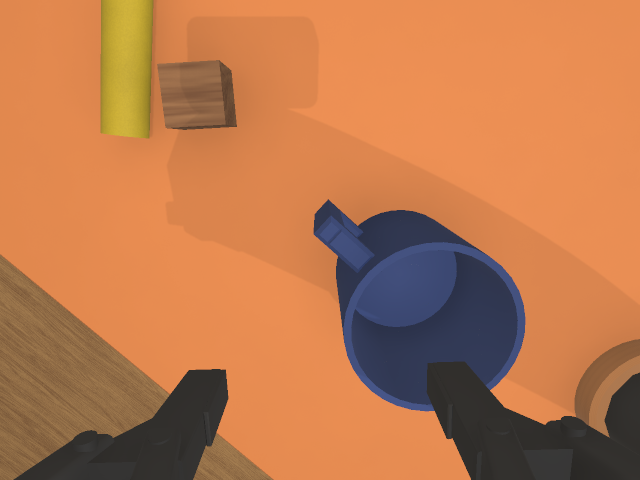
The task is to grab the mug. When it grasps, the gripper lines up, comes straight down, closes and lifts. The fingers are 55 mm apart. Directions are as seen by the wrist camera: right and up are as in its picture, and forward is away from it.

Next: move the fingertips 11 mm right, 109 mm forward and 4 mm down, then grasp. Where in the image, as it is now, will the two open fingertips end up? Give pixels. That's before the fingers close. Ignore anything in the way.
[292, 321] and [396, 318]

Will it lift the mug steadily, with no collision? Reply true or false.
true

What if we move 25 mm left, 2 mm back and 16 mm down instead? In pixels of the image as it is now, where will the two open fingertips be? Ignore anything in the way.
[134, 447] and [338, 441]

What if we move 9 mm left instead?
[194, 383] and [393, 377]
